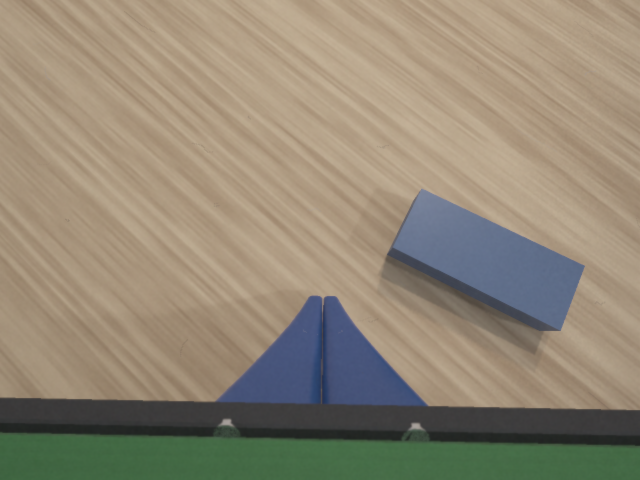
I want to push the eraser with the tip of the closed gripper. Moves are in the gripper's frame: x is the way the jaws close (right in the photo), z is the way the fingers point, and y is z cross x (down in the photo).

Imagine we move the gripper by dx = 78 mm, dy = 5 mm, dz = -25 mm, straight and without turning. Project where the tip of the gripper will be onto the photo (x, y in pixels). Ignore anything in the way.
(606, 375)

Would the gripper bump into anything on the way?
No
